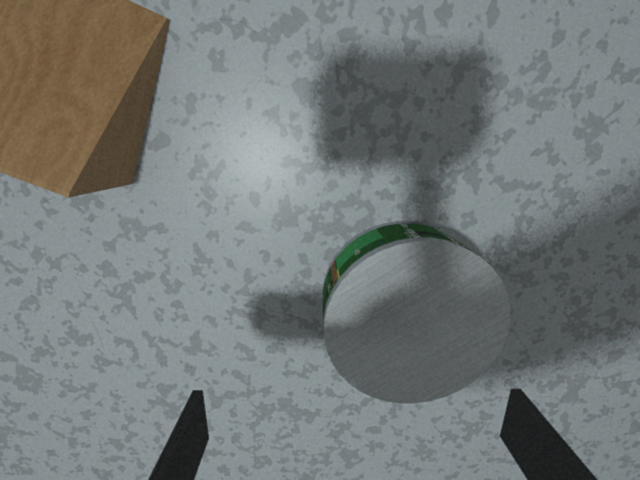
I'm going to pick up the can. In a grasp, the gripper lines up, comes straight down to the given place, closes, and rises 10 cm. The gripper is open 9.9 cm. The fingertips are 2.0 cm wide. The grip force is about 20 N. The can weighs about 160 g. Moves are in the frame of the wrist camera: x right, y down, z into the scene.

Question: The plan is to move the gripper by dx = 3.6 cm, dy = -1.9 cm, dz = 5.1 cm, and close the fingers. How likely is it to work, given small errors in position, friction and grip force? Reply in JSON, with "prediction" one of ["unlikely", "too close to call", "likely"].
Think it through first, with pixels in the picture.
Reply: Open fingertips: (317, 316) and (515, 316)
Their height above the table: 2.2 cm
Way in: clear.
The fingers overlap it by 1.3 cm from their tips.
Width at the pads: 8.3 cm
Once gripped, the pads press on it head-on.
Weight: about 160 g
Center of mass: (405, 309), 0.1 cm horizontally from the middle of where it's gripped
The pads can hold that.
Answer: {"prediction": "likely"}
